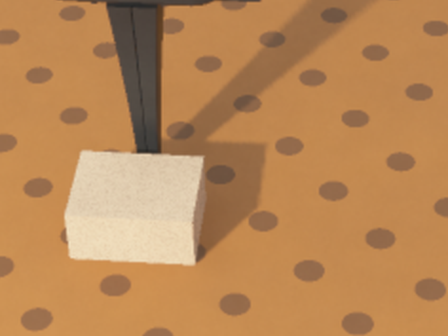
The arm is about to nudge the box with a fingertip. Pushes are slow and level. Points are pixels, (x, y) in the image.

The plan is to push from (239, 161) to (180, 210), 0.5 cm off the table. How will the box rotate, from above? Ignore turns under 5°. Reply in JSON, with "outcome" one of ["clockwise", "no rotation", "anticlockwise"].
{"outcome": "clockwise"}
